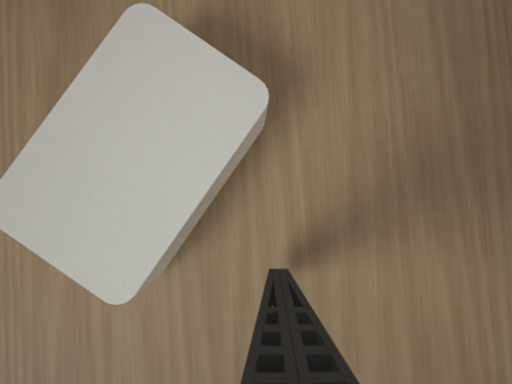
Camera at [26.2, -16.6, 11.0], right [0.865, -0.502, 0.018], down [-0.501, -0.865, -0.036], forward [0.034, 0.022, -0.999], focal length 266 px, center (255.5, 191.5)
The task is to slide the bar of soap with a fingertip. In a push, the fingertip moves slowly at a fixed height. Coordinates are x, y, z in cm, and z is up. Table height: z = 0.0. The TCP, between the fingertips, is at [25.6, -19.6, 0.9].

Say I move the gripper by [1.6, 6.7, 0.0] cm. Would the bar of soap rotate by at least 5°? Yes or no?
Yes
